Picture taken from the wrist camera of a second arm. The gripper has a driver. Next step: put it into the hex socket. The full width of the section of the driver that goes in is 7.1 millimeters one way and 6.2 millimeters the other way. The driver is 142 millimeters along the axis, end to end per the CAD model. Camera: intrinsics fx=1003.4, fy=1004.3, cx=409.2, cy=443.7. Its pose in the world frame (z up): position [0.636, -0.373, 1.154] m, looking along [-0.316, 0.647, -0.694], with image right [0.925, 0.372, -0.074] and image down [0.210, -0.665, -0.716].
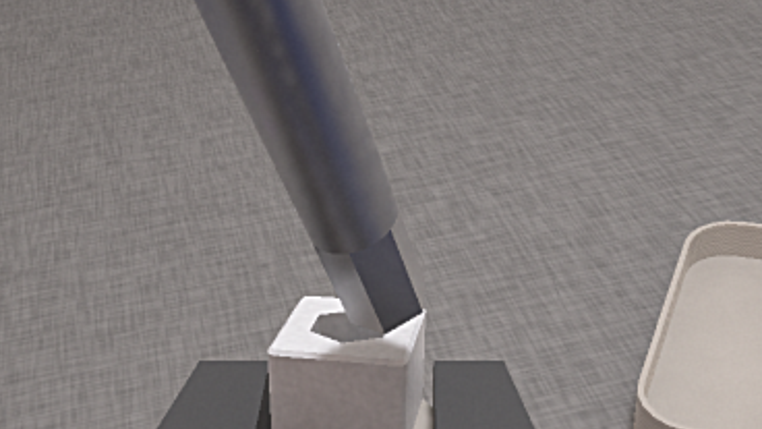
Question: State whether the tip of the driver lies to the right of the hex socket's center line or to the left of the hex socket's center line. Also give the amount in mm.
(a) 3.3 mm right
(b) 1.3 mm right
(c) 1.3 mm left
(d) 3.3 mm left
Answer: a

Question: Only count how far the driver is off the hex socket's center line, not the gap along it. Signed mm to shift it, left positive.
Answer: 3.3 mm

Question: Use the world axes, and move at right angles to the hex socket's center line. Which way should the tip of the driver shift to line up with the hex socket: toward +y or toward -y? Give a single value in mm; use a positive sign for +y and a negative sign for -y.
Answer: 3.4

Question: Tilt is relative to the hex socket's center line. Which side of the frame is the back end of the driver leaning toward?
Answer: Left

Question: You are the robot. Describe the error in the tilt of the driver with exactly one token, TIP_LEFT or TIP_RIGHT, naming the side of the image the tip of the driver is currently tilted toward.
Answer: TIP_RIGHT

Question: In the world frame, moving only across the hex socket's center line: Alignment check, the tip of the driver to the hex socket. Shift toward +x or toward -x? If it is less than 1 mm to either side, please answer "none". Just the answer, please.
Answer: -x

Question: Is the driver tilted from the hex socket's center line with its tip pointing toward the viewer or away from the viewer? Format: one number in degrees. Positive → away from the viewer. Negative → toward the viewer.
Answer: 26

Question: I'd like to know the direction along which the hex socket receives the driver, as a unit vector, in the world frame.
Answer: [0.00, -0.26, -0.97]

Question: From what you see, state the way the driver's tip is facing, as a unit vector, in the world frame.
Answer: [0.10, 0.26, -0.96]

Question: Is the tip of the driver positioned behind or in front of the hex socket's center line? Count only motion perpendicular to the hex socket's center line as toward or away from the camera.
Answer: In front

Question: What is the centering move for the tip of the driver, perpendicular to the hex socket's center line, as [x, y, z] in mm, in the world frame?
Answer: [-5.3, 3.4, -0.9]

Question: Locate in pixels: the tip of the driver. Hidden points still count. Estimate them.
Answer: [389, 304]

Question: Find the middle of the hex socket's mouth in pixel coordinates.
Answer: [350, 325]

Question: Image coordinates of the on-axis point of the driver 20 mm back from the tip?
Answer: [306, 111]

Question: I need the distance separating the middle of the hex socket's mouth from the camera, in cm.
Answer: 9.1 cm

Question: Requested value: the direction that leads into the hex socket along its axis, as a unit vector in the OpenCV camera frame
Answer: [-0.02, 0.86, 0.50]

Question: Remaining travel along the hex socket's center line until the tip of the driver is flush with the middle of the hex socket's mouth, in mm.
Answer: 4.3 mm

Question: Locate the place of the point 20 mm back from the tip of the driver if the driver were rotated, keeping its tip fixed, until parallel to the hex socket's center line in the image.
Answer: [393, 48]

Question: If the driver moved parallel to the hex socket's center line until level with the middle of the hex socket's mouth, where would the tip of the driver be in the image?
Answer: [388, 351]

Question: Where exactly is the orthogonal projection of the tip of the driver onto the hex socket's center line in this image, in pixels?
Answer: [350, 280]

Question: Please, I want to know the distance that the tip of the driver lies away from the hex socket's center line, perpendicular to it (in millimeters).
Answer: 6.3 mm
